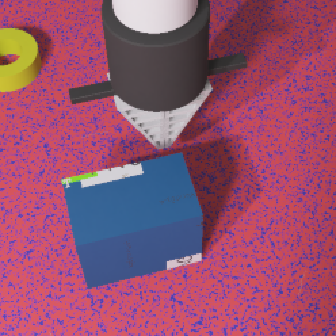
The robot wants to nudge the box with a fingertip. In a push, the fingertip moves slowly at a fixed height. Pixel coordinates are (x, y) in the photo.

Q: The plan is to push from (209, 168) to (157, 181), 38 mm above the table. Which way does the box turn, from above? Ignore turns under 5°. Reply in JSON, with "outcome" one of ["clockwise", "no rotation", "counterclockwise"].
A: {"outcome": "counterclockwise"}
